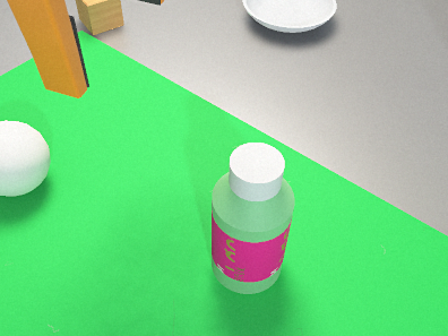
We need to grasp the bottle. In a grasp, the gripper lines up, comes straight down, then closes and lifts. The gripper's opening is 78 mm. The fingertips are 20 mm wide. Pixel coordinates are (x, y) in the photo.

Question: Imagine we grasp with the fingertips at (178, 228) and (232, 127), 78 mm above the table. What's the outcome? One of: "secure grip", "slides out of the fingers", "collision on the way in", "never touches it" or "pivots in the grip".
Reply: never touches it
